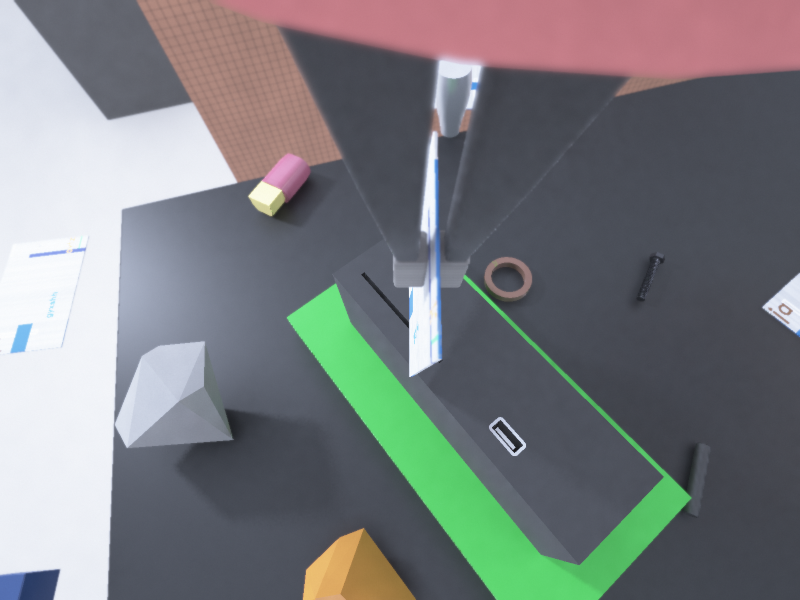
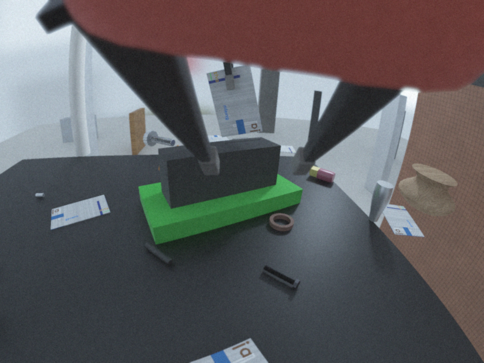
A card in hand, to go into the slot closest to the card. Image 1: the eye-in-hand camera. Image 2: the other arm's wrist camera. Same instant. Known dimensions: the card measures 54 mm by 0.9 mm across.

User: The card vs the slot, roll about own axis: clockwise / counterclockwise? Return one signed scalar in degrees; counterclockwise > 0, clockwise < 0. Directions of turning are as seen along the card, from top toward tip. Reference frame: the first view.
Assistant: -38.4

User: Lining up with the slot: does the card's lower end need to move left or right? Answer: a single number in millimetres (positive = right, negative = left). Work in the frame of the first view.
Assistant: -4.6

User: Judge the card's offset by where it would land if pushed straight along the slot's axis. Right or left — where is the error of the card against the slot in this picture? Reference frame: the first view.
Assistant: Right

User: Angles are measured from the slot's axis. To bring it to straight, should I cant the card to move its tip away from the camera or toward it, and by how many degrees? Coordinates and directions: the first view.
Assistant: Tip toward the camera, 14.7°

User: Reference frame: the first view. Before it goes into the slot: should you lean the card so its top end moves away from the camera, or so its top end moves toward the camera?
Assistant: away

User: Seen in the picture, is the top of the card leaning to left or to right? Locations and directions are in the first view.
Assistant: right

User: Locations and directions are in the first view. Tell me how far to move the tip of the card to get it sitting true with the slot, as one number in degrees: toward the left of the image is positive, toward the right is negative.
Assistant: -4.4°

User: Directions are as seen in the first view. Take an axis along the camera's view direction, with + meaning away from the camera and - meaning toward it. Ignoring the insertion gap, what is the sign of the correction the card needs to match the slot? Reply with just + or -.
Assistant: +

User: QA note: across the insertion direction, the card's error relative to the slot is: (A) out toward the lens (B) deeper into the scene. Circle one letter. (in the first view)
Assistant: A
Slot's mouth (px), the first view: (399, 315)
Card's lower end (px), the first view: (410, 310)
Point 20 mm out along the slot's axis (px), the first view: (397, 294)
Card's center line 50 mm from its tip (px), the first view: (422, 279)
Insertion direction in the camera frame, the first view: [0.05, 0.45, 0.89]
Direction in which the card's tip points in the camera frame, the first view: [-0.05, 0.21, 0.98]
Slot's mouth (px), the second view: (243, 141)
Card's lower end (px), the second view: (241, 134)
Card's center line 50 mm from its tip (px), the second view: (233, 96)
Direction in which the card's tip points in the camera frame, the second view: [0.20, 0.86, 0.48]
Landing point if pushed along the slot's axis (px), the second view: (241, 141)
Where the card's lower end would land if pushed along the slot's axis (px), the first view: (411, 320)
